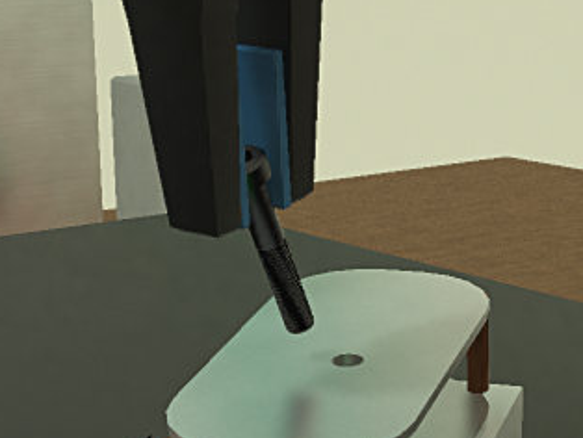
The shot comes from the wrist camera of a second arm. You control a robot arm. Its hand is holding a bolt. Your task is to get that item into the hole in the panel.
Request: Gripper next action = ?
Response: Tilt the bolt's tail end 13° right and 17° to the far side, pivoting on its tip. Shift the bolt 8.9 mm right and 1.6 mm to the near side. Then guide it straight in.
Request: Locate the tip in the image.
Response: (300, 324)
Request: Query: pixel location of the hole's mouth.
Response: (347, 360)
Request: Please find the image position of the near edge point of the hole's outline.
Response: (348, 366)
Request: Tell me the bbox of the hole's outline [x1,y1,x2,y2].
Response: [331, 353, 363, 366]
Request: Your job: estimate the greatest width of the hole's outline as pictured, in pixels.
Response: 33 px
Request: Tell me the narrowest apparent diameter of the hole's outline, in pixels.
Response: 13 px
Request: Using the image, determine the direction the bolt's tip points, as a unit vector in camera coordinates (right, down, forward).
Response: [0.24, 0.69, 0.68]
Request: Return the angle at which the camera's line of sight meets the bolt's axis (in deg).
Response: 52°
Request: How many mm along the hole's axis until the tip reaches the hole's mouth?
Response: 7.5 mm
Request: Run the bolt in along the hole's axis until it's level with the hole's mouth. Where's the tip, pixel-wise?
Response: (302, 359)
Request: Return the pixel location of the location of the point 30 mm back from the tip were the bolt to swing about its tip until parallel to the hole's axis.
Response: (291, 176)
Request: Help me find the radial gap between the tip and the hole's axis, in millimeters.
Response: 9.0 mm
